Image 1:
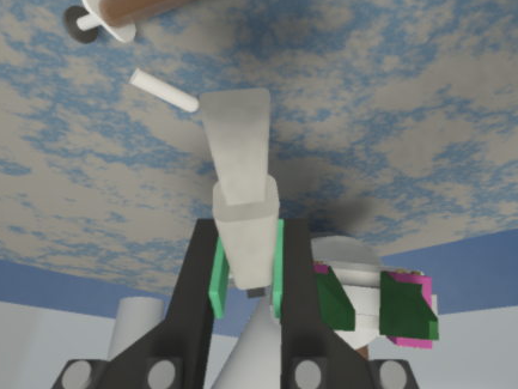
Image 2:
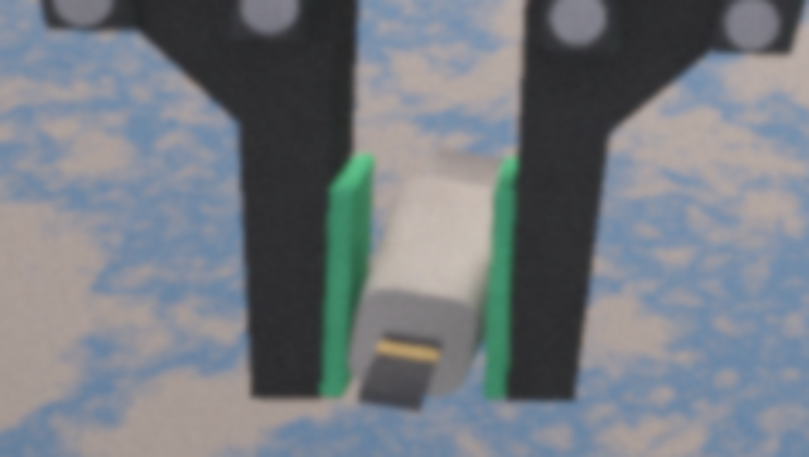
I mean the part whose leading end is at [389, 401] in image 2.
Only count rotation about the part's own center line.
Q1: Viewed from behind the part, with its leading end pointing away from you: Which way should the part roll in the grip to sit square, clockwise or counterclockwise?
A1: Clockwise
